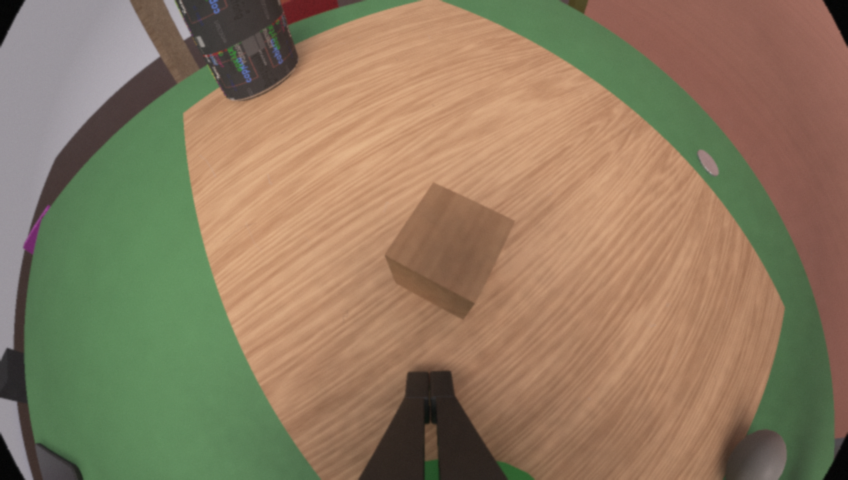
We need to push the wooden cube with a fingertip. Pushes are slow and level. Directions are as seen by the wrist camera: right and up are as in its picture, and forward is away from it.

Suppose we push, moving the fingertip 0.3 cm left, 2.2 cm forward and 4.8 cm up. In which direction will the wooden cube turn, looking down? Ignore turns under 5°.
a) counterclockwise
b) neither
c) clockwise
c

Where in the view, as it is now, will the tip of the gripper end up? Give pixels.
(421, 243)

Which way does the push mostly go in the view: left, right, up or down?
up

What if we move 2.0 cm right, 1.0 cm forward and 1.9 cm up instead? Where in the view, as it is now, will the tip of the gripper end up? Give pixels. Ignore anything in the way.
(483, 323)
